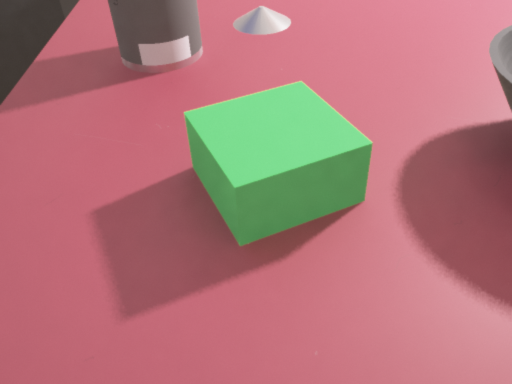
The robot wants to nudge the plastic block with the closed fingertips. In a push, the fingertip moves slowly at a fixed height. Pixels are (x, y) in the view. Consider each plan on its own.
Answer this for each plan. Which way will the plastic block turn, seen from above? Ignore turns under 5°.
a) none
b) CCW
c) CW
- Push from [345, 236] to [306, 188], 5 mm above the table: b
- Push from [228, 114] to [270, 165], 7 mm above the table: a
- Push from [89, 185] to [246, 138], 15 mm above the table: c
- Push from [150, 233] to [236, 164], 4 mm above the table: c
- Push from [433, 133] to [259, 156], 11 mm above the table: b
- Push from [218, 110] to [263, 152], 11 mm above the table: a
